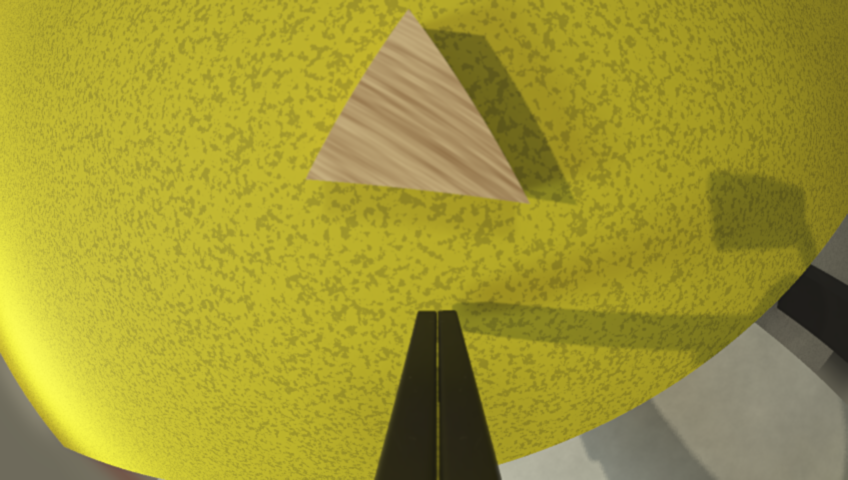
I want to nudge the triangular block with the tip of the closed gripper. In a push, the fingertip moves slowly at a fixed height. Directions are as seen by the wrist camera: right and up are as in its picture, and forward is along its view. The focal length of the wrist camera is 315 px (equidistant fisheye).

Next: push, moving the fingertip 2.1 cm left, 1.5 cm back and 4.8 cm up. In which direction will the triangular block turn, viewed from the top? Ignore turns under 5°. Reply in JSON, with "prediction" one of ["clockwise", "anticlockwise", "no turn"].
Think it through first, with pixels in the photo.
The push goes from [437, 322] to [358, 153].
In the photo, it goes mostly up.
The center of mass is at [415, 127].
The push's line passes left of the center of mass.
Pushing up, left of the center of mass, turns it clockwise.
Answer: {"prediction": "clockwise"}

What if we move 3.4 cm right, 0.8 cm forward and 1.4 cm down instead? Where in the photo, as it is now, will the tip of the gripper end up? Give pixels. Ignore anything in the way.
[532, 350]
